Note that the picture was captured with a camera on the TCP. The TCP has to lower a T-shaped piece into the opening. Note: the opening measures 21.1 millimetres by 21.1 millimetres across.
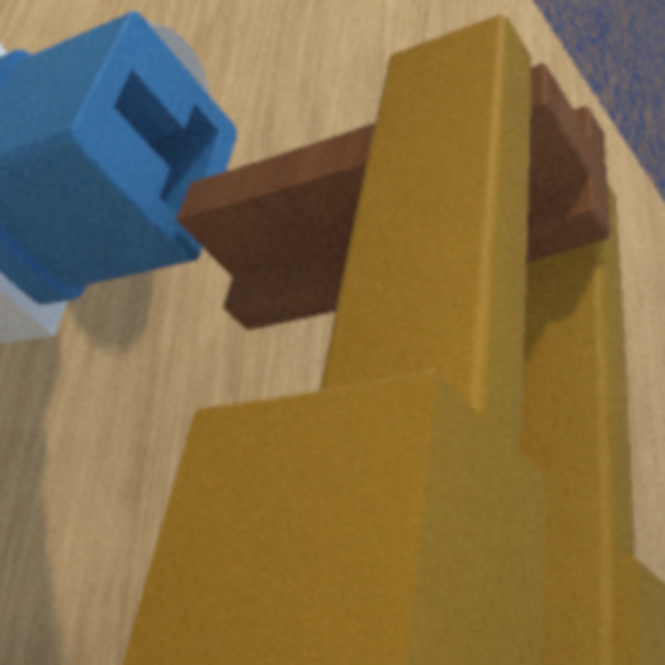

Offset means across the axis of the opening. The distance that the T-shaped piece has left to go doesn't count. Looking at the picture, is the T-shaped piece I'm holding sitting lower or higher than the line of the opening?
lower
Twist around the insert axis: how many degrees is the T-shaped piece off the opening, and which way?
3°, clockwise
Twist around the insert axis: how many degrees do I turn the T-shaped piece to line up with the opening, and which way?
3°, counterclockwise
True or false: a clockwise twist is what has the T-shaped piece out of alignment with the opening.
True
